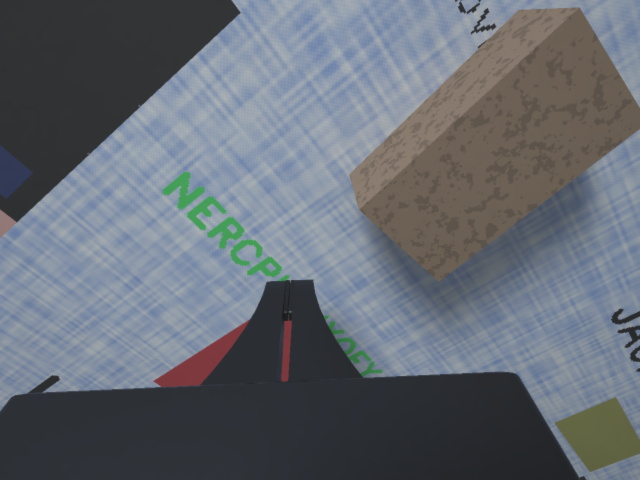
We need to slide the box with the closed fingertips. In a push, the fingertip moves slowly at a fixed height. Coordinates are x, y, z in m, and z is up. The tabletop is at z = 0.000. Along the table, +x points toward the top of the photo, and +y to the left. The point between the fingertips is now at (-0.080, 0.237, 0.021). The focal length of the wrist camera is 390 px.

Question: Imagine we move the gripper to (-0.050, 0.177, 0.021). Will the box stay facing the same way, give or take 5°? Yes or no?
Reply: No
